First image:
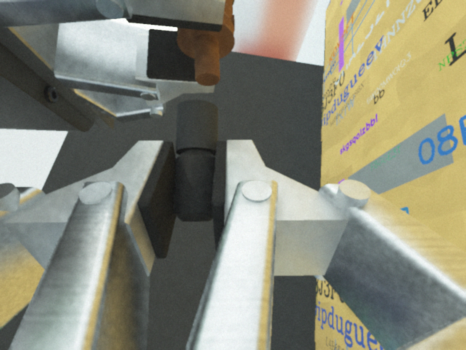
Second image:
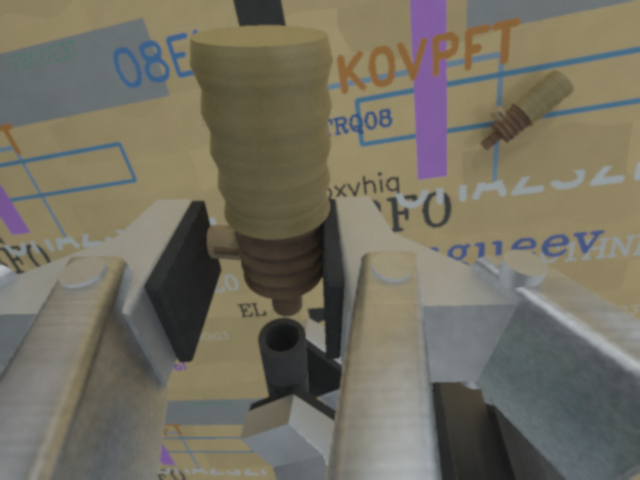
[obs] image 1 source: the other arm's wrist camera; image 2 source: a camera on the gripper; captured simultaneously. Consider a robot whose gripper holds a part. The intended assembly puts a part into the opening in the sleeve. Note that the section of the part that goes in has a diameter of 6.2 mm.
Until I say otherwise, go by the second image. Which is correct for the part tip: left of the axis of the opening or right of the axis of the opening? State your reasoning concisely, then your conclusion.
Leading end at [287, 304], opening at [282, 336]
Gap along the axis ≈ 7.2 mm
Pushed straight in, it lands at [289, 327]
Its miss has a component of 8.7 px right
Scale that way ≈ 4.67 px/mm
Offset = 8.7 / 4.67 = 1.9 mm
=> right

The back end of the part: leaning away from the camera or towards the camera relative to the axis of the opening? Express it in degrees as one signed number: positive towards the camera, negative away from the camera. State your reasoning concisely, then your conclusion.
If it were straight, the part would be seen about 42° from end-on
It's seen about 40° from end-on
Its back end leans 42 - 40 = 2° towards the camera, so its leading end points away from the camera
=> 2

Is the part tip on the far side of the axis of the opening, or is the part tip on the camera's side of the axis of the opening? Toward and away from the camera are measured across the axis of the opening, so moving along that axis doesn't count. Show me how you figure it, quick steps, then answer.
The second image: leading end at [287, 304], opening at [282, 336]
The first image: leading end at [207, 80], opening at [197, 109]
Let g be the gap along the axis, d the offset away from the second image's camera, and s the offset to the right in the second image
s ≈ 1.9 mm
In the second image it looks 6.0 mm out along the axis: 0.6 g + 0.8 d - 0.02 s = 6.0
In the first image it looks 7.2 mm out along the axis: 0.91 g - 0.06 d + 0.41 s = 7.2
Solving: g = 7.2 mm, d = 2.1 mm
=> far side

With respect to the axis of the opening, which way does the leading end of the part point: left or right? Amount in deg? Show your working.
Leading end at [287, 304]
30 mm back along its center line: [274, 173]
If it were straight, that would be at [275, 169]
The difference has a component of 1.2 px left
At about 6.76 px/mm, that's 1.2 / 6.76 = 0.2 mm
Its back end leans asin(0.2 / 30) = 0° that way
=> 0 deg
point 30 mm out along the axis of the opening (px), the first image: [199, 5]
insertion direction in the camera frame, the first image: [0.01, 0.99, -0.16]
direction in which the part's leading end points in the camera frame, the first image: [0.05, 0.99, -0.15]
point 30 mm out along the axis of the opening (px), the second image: [268, 218]
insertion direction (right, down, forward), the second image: [0.00, 0.80, 0.60]
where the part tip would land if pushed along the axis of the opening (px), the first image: [207, 107]

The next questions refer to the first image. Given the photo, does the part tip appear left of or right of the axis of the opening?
right

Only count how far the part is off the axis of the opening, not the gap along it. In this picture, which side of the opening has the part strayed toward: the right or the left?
It has strayed toward the right.
